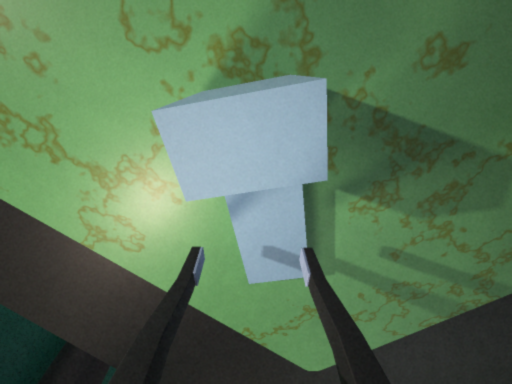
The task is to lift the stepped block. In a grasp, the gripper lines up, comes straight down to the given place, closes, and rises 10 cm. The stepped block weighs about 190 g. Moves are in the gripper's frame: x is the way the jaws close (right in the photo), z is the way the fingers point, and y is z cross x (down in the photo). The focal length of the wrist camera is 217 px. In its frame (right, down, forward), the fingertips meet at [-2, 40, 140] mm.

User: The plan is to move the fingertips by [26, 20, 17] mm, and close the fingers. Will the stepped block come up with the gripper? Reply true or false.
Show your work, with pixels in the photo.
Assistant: Open fingertips: [245, 255] and [326, 256]
Their height above the table: 20 mm
Way in: clear.
Between the pads: nothing. They close 6 mm short of it.
Answer: false
